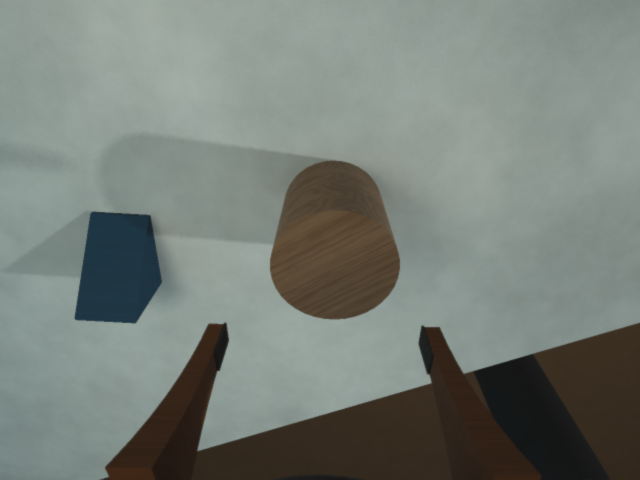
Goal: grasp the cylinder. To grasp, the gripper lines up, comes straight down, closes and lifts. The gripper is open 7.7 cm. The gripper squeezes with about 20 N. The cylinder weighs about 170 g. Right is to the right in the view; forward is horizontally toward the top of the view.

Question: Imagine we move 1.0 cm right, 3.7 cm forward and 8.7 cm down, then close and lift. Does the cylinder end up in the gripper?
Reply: No
